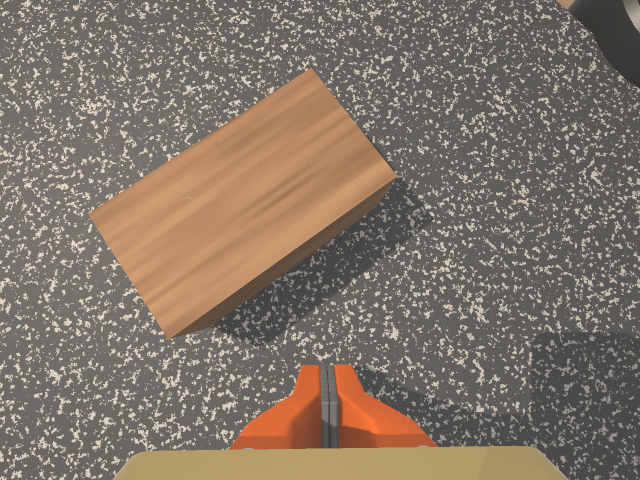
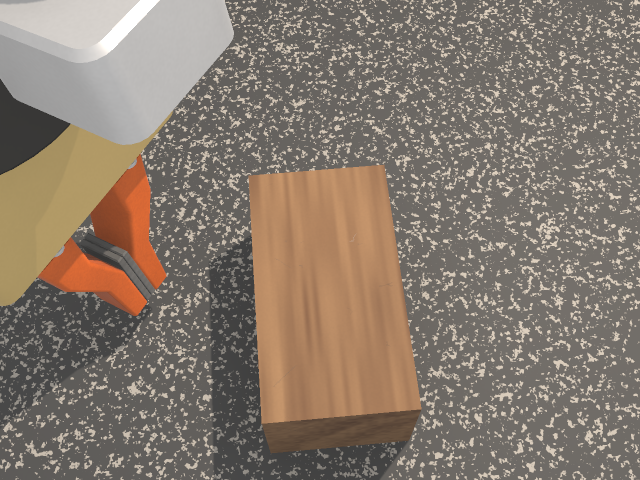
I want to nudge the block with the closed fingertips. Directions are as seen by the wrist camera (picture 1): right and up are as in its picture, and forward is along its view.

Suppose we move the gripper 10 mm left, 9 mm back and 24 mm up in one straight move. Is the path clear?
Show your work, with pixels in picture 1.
Path of the gripper's tip: (327, 389) to (299, 331)
Height above the table: 15 mm to 28 mm
Nothing is in the way.
Answer: Yes.

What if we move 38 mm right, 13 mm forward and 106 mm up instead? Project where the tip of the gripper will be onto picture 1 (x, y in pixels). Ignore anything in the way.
(419, 113)

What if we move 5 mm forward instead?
(326, 383)

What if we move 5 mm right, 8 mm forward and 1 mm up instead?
(340, 378)

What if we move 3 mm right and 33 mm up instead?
(335, 299)

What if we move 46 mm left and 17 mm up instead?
(201, 343)

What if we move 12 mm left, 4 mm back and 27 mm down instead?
(293, 468)
